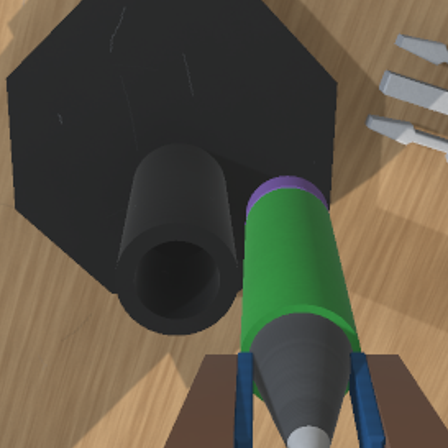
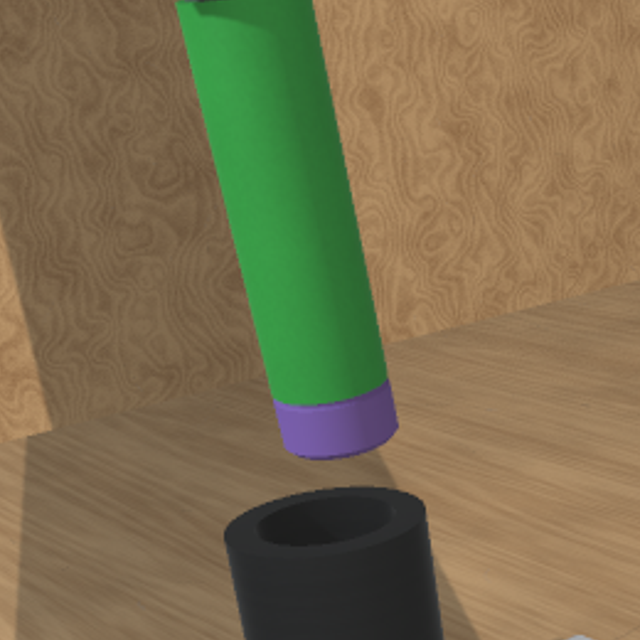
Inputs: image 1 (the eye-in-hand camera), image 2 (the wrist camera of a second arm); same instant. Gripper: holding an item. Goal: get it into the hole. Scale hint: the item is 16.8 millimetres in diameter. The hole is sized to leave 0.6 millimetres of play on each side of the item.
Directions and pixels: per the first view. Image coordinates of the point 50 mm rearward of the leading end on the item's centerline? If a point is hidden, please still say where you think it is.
[297, 325]

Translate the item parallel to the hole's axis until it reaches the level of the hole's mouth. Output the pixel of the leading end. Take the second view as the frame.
[345, 455]

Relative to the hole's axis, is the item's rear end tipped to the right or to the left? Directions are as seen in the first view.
Left

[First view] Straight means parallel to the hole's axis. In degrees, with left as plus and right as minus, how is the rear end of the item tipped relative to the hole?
+5°

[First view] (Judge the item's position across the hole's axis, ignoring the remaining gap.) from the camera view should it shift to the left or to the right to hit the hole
to the left

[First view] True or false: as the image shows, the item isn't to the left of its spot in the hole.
True

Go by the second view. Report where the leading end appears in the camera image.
[343, 440]

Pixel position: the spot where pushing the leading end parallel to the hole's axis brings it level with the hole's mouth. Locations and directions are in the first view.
[285, 210]

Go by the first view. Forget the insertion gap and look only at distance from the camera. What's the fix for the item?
Move it away from the camera.

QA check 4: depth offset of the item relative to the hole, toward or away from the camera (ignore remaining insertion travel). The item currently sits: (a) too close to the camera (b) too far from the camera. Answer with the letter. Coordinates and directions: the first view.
a

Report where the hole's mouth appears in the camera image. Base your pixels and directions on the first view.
[177, 280]

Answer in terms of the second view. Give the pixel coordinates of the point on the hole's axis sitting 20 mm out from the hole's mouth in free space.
[299, 368]

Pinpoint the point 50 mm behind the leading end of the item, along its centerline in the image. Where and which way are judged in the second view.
[262, 79]

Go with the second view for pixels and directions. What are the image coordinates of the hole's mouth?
[325, 520]

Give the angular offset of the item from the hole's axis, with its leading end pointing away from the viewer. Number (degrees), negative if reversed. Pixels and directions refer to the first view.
1

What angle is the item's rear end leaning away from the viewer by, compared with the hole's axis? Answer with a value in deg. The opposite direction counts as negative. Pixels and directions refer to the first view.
-1

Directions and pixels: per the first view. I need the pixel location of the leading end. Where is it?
[287, 213]

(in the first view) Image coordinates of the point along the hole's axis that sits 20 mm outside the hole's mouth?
[176, 324]

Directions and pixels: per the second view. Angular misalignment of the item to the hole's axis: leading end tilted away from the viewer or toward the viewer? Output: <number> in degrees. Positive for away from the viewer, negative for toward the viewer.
3

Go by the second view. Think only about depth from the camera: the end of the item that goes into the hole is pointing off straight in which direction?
Away from the camera
